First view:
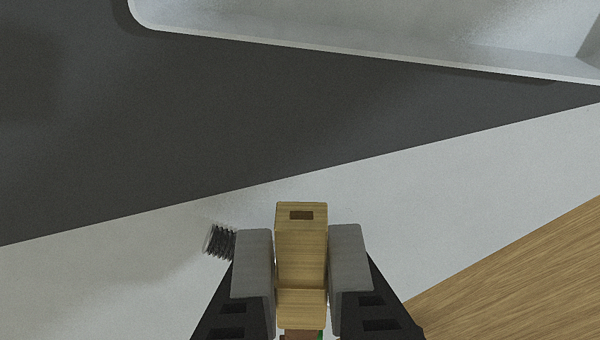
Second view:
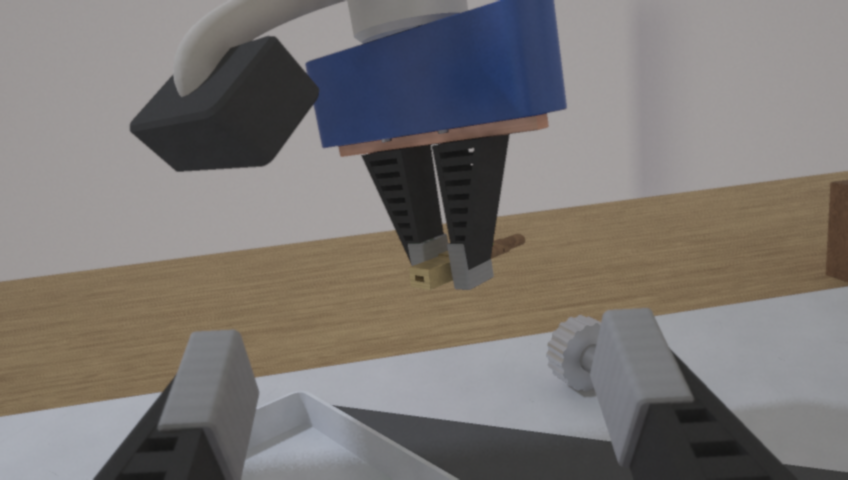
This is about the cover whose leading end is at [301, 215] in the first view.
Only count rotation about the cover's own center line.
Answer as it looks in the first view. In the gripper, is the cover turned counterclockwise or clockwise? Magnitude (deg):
Clockwise, 4.1 degrees
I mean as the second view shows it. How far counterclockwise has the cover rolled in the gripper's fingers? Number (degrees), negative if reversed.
-4.1
